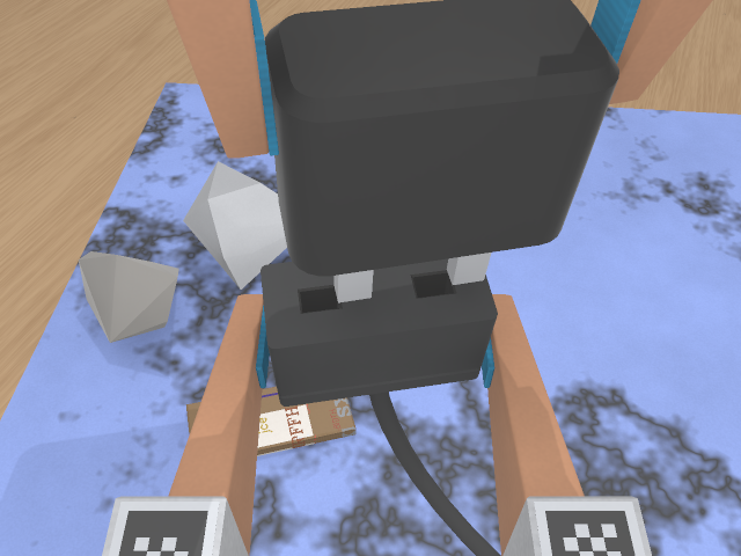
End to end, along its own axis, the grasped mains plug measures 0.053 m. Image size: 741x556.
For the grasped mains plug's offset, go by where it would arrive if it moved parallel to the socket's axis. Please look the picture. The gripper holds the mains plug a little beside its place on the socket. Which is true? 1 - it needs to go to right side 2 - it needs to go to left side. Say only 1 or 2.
2

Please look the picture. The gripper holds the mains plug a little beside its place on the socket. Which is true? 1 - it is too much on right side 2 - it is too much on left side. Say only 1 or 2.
1

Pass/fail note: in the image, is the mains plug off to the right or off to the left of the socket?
Off to the right

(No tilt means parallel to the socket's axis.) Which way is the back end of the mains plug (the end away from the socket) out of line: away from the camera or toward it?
Away from the camera

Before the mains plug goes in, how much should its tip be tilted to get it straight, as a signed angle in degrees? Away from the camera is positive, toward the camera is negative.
+3.6°

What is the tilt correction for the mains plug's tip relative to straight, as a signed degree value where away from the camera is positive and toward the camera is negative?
+3.6°

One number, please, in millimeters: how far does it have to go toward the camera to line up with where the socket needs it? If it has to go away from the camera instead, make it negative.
+1 mm

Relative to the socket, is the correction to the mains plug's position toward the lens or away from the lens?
Toward the lens

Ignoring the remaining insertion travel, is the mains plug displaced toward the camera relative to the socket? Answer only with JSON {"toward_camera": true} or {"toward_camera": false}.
{"toward_camera": false}

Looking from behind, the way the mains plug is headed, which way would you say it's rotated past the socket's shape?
Counterclockwise.

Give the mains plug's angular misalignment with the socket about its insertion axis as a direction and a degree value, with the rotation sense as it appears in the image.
anticlockwise 2.9 deg
